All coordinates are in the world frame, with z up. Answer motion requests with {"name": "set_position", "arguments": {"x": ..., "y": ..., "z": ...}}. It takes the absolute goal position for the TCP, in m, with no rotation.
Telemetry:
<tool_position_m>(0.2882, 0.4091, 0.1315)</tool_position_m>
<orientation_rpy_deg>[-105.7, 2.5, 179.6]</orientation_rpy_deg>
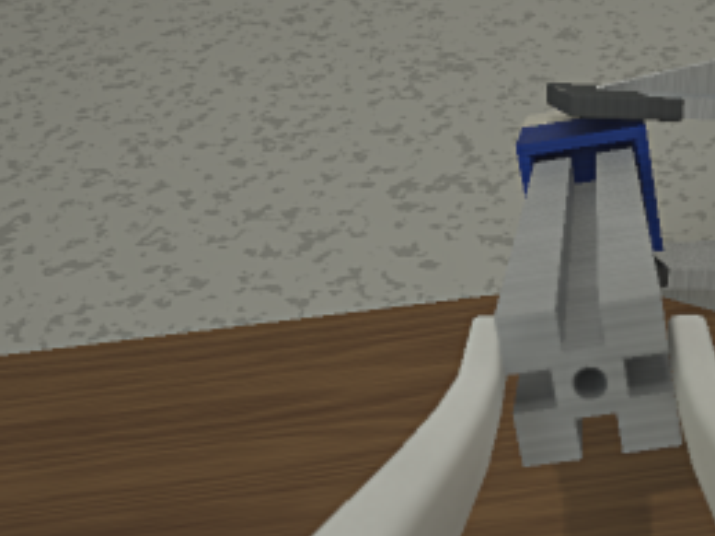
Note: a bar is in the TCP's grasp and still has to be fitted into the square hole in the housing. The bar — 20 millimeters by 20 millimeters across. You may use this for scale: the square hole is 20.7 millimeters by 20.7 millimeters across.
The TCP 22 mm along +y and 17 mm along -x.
{"name": "set_position", "arguments": {"x": 0.2712, "y": 0.4311, "z": 0.1315}}
